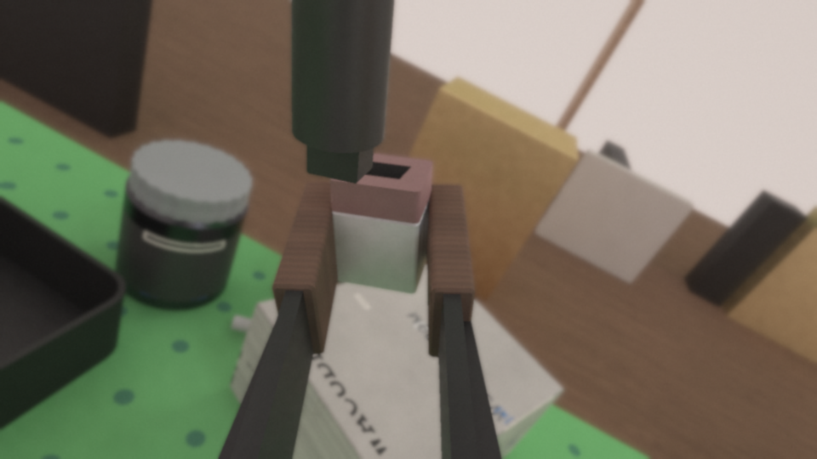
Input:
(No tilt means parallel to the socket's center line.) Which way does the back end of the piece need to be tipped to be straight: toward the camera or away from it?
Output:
The back end needs to be tipped away from the camera.
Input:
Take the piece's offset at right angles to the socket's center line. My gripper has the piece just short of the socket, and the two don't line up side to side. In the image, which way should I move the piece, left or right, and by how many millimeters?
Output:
Right, 7 mm
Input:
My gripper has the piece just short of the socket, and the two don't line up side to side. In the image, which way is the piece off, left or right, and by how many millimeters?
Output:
Left, 7 mm
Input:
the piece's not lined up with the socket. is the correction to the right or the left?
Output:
to the right
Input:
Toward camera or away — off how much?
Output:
24 mm toward the camera.
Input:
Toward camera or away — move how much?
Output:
24 mm away from the camera.
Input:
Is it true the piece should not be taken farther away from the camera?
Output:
No
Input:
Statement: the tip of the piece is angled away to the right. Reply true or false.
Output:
false
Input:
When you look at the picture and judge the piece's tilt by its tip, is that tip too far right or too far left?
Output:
The tip is too far left.
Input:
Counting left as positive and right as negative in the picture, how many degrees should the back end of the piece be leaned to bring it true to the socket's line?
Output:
5°
